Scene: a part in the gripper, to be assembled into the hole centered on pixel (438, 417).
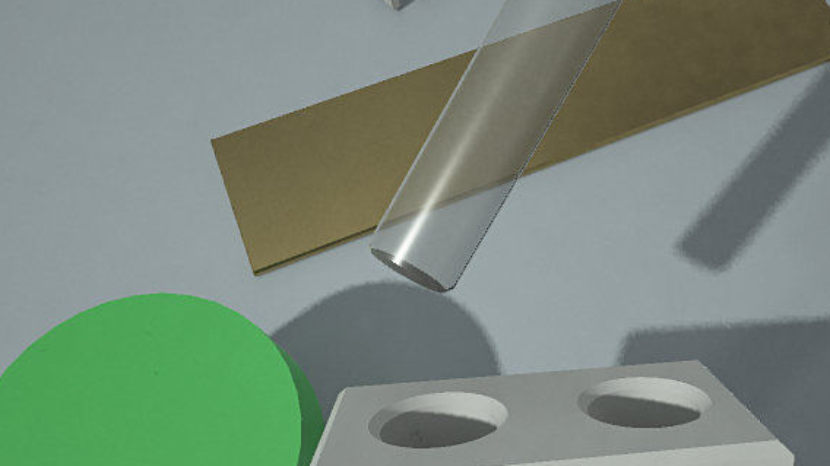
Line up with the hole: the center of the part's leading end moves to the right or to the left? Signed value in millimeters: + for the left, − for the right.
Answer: -2.2
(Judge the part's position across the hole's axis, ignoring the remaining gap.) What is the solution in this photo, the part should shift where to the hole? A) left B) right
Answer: B
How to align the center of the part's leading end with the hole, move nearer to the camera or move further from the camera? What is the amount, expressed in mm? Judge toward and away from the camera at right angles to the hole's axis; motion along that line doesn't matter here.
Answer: Nearer, 12.9 mm
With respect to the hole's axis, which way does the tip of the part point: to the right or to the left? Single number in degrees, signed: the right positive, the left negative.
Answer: -34
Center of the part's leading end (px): [409, 270]
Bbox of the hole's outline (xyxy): [378, 395, 497, 443]
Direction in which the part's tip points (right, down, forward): [-0.52, 0.85, 0.11]
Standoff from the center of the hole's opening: 16.5 mm
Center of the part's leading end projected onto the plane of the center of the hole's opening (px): [418, 384]
